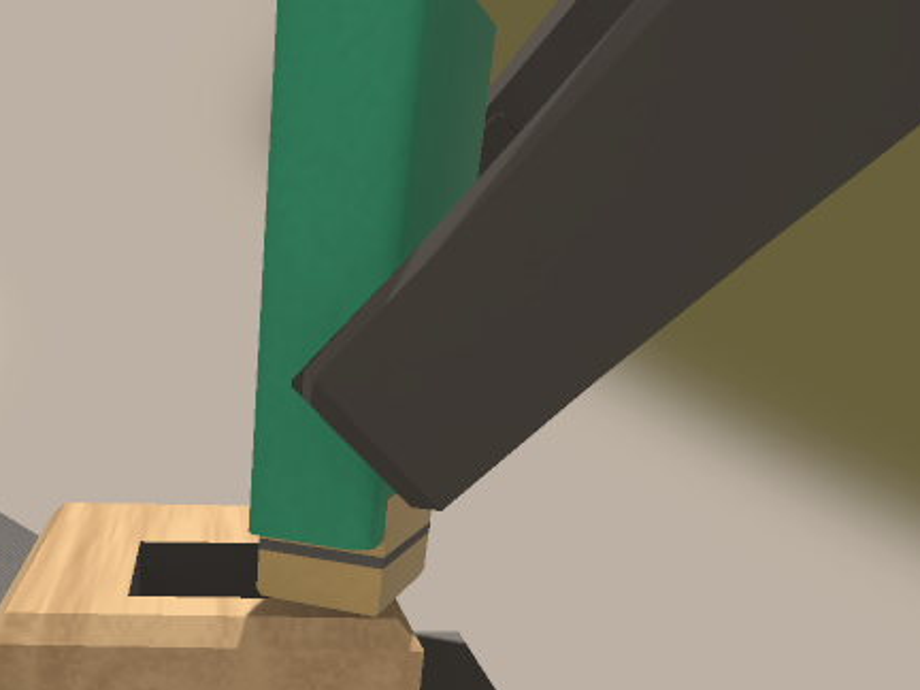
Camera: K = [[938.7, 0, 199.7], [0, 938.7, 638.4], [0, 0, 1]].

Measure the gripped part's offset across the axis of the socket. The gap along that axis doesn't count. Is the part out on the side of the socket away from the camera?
No
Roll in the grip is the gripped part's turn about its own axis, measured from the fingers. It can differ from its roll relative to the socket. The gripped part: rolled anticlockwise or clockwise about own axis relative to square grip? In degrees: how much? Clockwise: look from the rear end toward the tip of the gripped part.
clockwise, 27°
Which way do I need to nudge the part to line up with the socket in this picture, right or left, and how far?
Left, 11.4 mm
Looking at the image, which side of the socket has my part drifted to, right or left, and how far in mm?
Right, 11.4 mm
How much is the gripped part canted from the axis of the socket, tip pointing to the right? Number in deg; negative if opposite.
-1
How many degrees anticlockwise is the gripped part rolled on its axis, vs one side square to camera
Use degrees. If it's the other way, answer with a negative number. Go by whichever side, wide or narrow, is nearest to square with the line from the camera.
-18
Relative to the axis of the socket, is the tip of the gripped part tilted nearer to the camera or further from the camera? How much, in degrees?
nearer, 2°
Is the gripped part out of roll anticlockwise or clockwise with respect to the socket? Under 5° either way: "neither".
clockwise
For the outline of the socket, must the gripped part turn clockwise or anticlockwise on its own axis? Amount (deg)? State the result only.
anticlockwise, 27°
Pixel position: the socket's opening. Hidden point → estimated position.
[201, 567]
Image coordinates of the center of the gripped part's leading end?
[343, 584]
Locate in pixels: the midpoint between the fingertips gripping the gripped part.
[327, 420]
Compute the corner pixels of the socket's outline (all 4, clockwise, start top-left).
[140, 541], [263, 543], [273, 598], [127, 596]
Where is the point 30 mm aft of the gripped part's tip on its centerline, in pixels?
[383, 149]
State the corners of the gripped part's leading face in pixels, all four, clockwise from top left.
[260, 595], [317, 558], [419, 575], [375, 616]
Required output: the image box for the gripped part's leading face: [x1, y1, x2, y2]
[260, 558, 419, 616]
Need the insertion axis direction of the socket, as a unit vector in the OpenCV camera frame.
[-0.02, 0.92, 0.39]
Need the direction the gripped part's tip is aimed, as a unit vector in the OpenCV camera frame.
[-0.03, 0.93, 0.35]
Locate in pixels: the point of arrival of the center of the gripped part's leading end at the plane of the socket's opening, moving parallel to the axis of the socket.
[343, 589]
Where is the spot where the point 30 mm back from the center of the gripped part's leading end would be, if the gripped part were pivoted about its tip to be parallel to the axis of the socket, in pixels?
[377, 147]
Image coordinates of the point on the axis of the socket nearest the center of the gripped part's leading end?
[201, 563]
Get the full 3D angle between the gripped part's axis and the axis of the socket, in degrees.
2°
